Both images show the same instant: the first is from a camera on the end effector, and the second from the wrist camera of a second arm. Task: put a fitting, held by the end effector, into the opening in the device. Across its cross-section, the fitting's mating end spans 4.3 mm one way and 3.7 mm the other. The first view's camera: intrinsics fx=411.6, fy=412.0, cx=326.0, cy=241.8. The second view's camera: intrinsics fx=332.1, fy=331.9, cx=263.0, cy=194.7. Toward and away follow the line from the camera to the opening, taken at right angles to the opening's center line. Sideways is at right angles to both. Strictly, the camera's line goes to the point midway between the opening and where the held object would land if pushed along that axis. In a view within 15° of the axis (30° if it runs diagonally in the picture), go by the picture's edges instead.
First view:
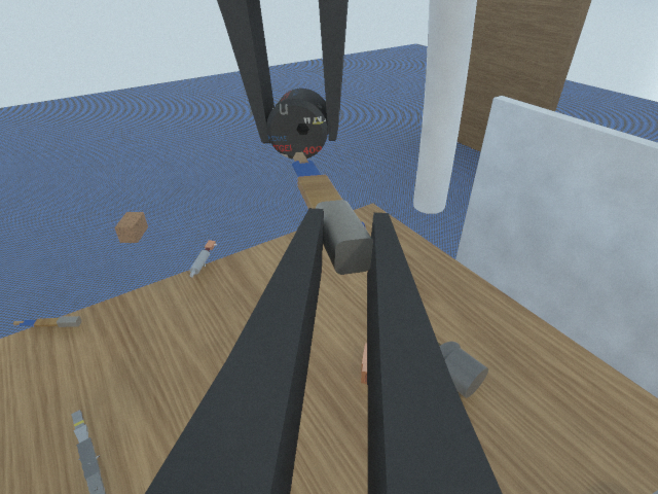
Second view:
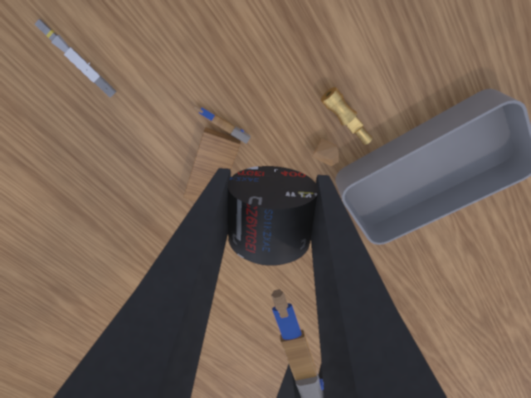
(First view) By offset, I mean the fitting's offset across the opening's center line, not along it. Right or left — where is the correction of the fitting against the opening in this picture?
Left

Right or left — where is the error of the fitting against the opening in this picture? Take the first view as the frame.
Right

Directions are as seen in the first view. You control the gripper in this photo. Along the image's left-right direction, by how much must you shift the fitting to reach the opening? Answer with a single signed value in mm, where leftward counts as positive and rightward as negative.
+2 mm

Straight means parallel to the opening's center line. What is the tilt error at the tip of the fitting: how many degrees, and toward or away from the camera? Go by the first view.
9° away from the camera

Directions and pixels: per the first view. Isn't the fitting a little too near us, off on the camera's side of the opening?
No

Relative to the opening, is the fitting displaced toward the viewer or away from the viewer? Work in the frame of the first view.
Away from the viewer

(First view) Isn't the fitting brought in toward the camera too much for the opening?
No

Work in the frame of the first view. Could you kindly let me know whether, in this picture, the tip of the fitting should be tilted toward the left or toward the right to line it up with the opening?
The tip should be tilted toward the right.

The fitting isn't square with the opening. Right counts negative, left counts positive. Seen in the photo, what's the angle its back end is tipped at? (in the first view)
-16°

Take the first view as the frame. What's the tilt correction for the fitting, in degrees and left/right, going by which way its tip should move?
16° right
